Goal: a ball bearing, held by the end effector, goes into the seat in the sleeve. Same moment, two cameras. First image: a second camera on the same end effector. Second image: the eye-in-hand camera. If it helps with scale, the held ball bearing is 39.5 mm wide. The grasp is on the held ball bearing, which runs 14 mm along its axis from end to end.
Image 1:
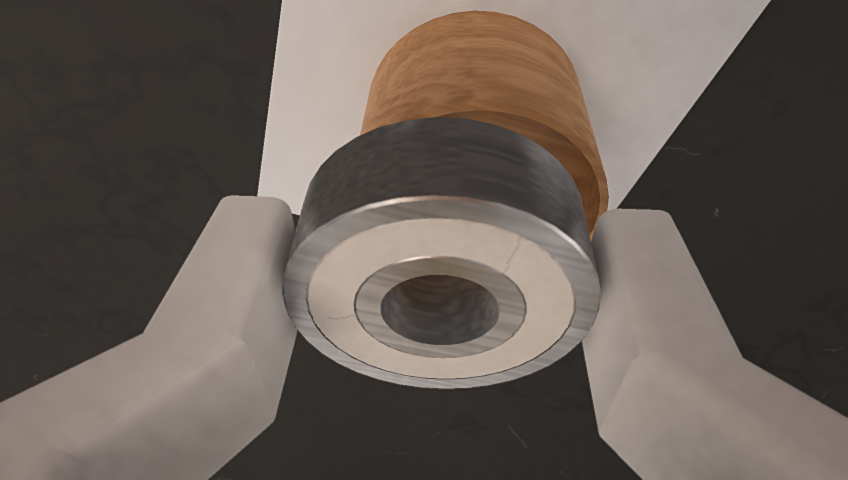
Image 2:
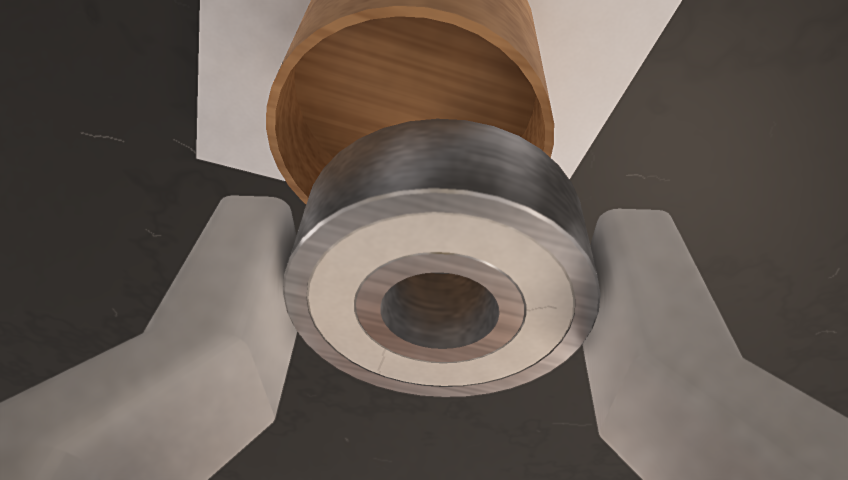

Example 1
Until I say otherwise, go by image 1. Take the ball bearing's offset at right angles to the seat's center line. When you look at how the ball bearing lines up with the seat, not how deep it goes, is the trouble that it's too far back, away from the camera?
No
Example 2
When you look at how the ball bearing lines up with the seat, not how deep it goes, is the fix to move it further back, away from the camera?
Yes
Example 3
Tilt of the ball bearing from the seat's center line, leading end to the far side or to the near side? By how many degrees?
near side, 2°
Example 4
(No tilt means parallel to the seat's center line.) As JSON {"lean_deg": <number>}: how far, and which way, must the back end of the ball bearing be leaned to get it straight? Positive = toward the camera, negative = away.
{"lean_deg": 2}
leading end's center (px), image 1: (442, 232)
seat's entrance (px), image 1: (475, 214)
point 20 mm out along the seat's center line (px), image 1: (478, 311)
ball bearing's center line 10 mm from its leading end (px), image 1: (440, 288)
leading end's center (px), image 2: (442, 238)
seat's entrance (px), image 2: (409, 146)
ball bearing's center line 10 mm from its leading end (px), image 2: (440, 290)
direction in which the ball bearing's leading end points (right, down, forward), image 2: [0.05, -0.68, 0.73]
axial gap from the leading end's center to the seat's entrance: 12 mm
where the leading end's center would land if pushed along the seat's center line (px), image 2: (444, 185)
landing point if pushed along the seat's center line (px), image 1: (444, 179)
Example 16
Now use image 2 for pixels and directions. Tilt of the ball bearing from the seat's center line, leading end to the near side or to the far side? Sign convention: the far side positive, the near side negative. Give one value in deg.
2
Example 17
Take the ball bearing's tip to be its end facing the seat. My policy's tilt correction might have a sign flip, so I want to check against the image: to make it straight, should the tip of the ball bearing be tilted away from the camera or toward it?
The tip should be tilted toward the camera.
